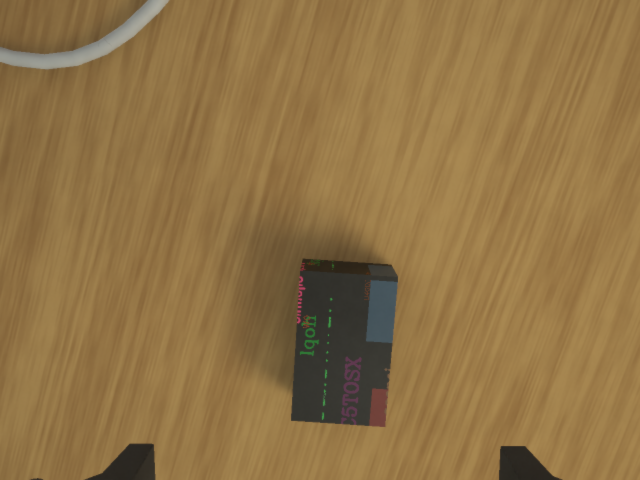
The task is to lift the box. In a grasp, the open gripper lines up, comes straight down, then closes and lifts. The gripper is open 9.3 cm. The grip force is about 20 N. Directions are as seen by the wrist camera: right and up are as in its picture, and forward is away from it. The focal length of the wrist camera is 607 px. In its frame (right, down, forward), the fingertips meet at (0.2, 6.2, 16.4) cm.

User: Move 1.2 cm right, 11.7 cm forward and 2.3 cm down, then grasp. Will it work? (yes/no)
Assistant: no
